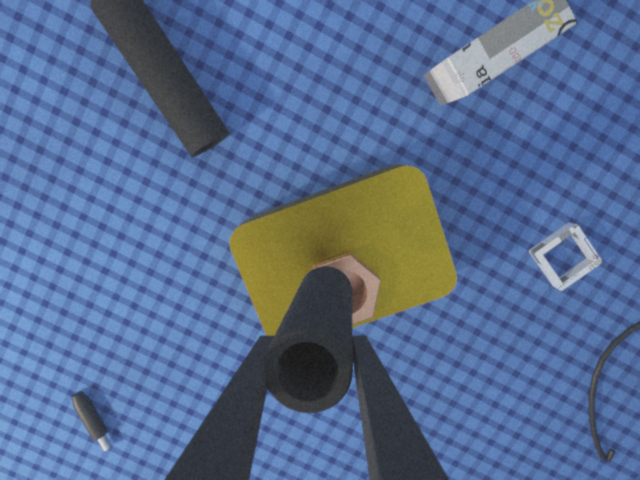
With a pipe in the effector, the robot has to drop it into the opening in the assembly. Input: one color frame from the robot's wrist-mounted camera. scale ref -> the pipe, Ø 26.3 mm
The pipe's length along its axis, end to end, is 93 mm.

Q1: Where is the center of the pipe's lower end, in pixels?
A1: [325, 292]
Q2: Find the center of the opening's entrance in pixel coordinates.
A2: [343, 293]
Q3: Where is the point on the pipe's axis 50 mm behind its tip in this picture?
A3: [318, 324]
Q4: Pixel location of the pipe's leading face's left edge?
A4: [299, 294]
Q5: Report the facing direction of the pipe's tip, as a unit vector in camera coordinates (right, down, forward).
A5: [0.07, -0.13, 0.99]
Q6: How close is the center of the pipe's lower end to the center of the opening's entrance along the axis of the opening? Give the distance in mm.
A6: 25.7 mm
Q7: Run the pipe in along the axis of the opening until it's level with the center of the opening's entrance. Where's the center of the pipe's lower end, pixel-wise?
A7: [325, 277]
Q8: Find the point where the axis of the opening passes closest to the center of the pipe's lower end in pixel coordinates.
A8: [346, 309]
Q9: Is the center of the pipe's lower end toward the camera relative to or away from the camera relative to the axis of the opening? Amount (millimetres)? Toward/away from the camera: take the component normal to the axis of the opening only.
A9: Toward, 9.9 mm
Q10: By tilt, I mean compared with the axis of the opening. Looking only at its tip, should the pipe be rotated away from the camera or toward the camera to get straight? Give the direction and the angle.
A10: Toward the camera, 4°
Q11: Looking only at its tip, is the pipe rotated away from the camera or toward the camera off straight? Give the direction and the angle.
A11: Away from the camera, 4°
